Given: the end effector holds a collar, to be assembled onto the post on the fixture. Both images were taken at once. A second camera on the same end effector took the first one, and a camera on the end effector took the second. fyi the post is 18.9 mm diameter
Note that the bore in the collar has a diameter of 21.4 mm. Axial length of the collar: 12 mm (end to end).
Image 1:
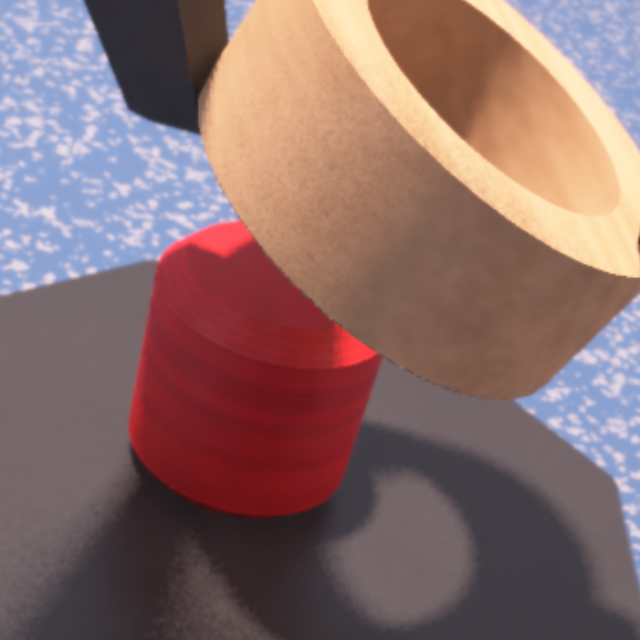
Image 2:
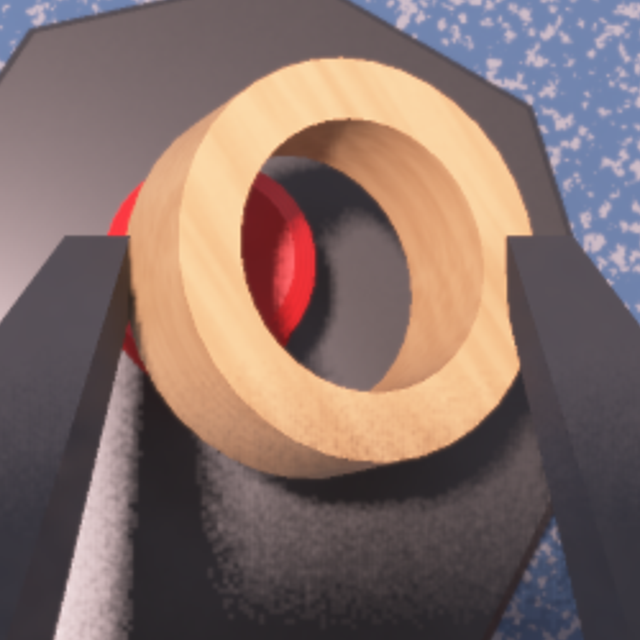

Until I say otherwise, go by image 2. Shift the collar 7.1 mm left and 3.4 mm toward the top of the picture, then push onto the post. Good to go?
No. Swing the collar's rear end 21 deg left, pivoting on its bottom. Then make that move, and slide it straight on.
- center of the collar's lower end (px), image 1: (388, 227)
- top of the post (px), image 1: (281, 273)
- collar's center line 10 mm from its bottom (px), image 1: (479, 116)
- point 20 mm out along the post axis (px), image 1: (350, 6)
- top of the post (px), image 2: (210, 257)
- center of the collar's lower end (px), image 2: (299, 281)
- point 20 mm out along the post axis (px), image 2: (221, 208)
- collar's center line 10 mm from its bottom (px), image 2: (353, 257)
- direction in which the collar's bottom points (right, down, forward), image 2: [-0.44, 0.37, 0.82]
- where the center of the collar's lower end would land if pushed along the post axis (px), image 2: (291, 298)
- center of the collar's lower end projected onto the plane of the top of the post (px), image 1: (357, 327)
